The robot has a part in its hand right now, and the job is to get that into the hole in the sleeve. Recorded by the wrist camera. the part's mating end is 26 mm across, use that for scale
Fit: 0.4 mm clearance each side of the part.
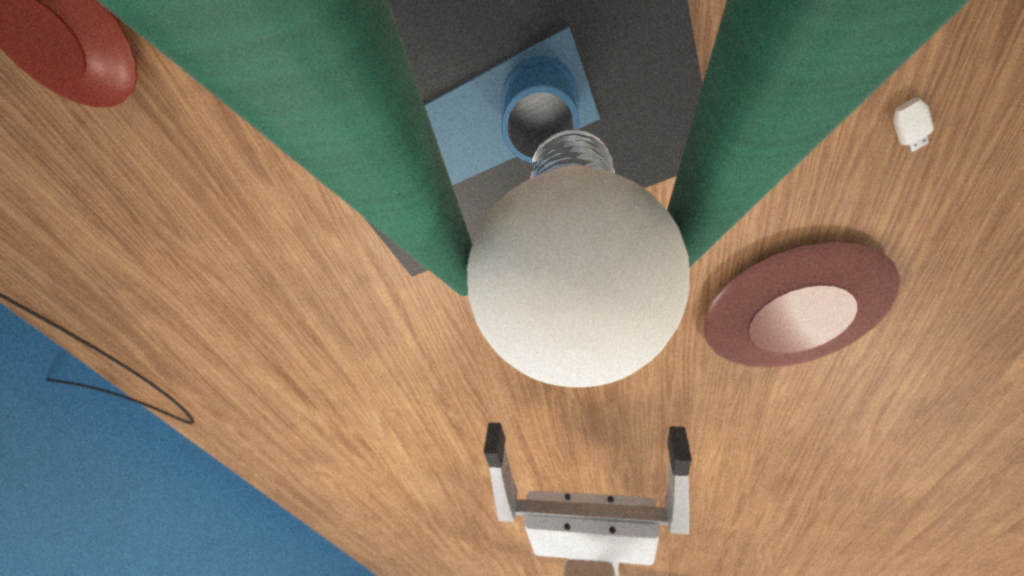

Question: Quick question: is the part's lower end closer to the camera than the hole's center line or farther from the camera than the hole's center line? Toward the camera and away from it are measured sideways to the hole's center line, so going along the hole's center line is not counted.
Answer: closer

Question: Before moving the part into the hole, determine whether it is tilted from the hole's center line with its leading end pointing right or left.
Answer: right
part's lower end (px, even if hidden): (571, 167)
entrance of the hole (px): (540, 127)
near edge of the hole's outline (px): (536, 92)
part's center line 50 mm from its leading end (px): (573, 263)
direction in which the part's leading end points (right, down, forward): [0.11, -0.66, 0.74]
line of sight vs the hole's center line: 21 deg
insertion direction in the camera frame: [0.05, -0.66, 0.75]
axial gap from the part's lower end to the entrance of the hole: 43.7 mm
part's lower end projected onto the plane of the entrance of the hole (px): (564, 118)
